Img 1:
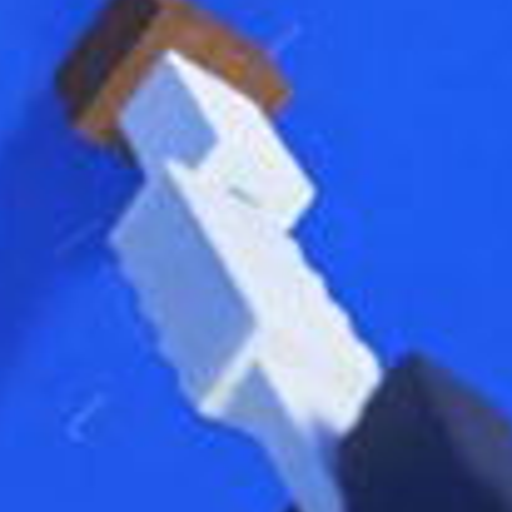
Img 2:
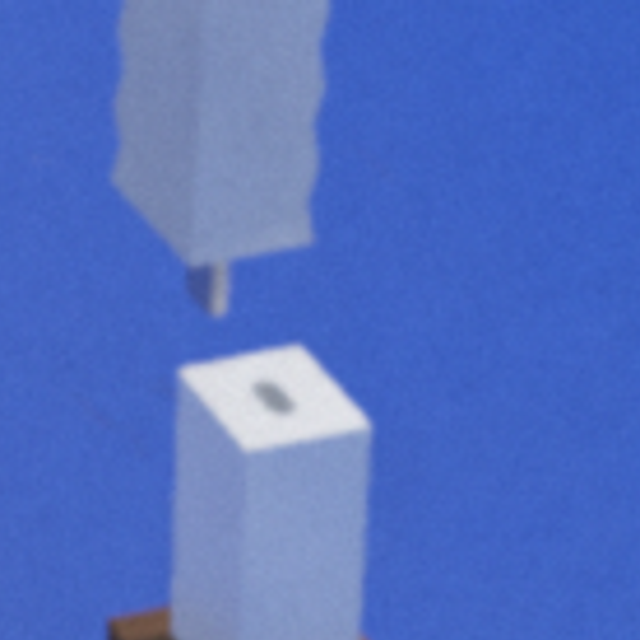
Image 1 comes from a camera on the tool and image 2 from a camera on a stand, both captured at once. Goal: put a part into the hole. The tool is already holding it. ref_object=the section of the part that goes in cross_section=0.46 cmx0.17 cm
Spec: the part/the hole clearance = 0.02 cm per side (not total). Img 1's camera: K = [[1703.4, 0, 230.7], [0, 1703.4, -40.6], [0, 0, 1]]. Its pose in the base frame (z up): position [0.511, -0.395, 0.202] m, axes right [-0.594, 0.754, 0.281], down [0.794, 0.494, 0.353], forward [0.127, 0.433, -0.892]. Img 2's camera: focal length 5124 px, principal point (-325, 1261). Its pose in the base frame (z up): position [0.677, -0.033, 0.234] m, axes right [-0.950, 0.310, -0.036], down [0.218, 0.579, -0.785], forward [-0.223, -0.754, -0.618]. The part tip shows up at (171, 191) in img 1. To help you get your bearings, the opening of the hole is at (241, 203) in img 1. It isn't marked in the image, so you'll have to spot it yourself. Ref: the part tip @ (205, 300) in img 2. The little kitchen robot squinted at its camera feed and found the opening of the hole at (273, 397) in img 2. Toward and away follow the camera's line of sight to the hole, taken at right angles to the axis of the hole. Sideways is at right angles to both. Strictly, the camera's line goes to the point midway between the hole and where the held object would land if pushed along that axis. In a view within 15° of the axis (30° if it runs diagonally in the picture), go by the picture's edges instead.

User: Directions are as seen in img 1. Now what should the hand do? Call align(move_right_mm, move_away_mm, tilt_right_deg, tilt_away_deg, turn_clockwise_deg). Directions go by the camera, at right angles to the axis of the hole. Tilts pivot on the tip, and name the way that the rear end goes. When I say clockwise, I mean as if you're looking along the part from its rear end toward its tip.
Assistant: align(5.1, 7.1, -1, -1, 2)
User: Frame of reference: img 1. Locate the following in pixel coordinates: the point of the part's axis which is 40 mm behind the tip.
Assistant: (330, 461)
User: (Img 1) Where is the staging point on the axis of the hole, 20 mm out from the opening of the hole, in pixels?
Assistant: (308, 316)
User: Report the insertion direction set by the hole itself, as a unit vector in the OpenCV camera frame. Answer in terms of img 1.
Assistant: [-0.28, -0.35, 0.89]
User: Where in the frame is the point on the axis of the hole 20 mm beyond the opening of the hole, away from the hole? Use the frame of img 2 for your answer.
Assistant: (285, 120)
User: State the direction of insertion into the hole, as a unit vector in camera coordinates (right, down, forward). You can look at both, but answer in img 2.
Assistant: [0.04, 0.79, 0.62]
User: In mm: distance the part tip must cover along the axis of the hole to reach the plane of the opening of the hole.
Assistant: 3.3 mm
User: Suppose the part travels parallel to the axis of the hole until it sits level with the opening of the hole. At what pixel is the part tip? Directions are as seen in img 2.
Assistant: (204, 343)
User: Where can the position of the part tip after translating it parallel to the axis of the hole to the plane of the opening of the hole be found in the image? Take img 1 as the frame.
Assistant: (162, 175)
